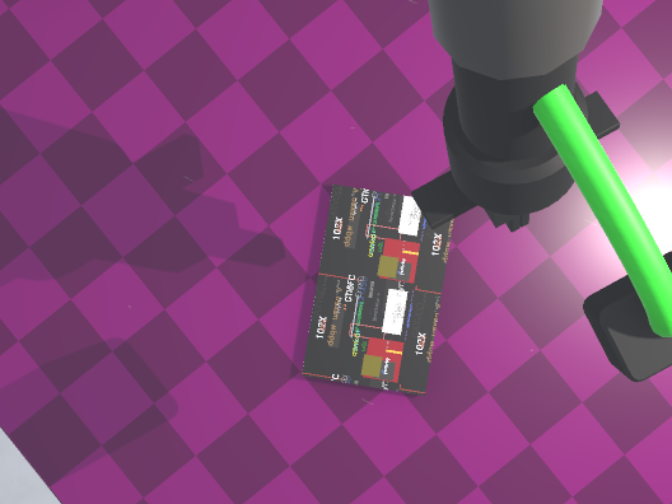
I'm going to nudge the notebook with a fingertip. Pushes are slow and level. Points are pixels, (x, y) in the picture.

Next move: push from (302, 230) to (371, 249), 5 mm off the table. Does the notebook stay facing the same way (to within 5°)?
No.
